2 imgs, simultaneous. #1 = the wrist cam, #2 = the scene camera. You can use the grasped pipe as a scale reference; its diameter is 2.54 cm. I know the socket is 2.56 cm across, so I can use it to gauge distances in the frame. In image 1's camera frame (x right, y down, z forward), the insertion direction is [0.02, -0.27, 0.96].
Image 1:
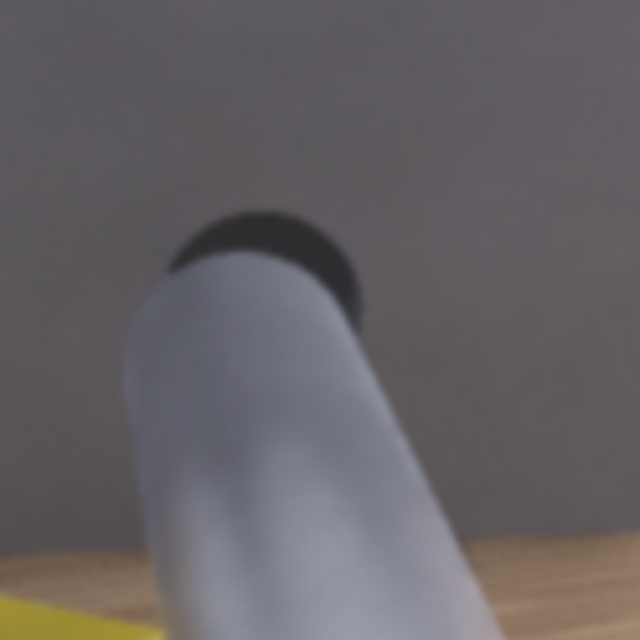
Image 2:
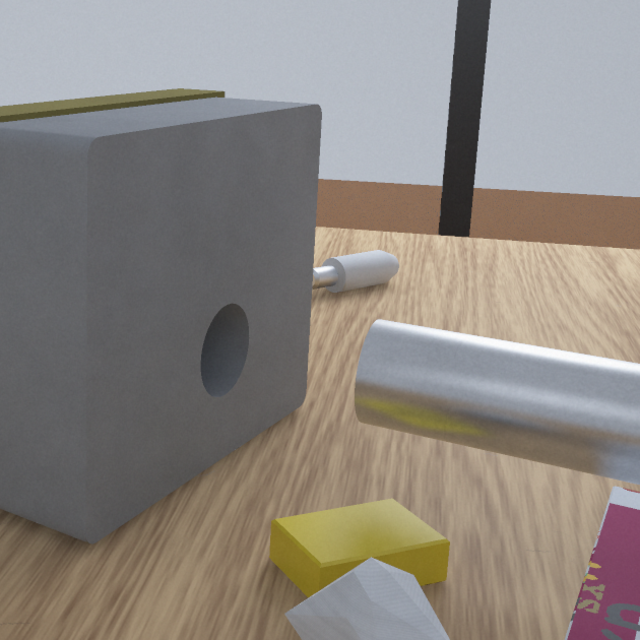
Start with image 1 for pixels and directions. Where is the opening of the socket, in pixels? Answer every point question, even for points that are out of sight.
[261, 310]
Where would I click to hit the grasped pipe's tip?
[238, 365]
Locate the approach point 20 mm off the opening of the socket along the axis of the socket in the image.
[260, 351]
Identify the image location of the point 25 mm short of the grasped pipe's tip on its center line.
[259, 431]
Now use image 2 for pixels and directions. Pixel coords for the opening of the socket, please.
[225, 350]
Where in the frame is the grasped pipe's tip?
[371, 371]
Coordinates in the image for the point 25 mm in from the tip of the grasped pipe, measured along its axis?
[478, 392]
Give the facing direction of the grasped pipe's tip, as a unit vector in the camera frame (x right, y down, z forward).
[-0.86, -0.14, 0.49]
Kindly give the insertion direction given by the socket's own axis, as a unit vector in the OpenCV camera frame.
[-0.81, -0.14, 0.57]
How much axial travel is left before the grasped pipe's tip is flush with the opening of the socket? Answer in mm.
41.8 mm
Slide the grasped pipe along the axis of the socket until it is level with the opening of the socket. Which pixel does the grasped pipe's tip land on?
[222, 337]
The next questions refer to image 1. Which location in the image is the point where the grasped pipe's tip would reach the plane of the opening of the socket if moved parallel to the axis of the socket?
[242, 279]
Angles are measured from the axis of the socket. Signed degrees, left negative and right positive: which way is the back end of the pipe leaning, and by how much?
+5°
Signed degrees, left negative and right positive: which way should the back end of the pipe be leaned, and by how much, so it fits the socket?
-5°
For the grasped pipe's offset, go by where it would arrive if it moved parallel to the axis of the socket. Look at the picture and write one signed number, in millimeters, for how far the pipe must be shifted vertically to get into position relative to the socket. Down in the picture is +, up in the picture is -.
+4.0 mm
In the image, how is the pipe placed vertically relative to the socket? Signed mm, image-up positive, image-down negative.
+4.0 mm
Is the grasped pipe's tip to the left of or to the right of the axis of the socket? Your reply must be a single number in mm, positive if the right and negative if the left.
-2.4
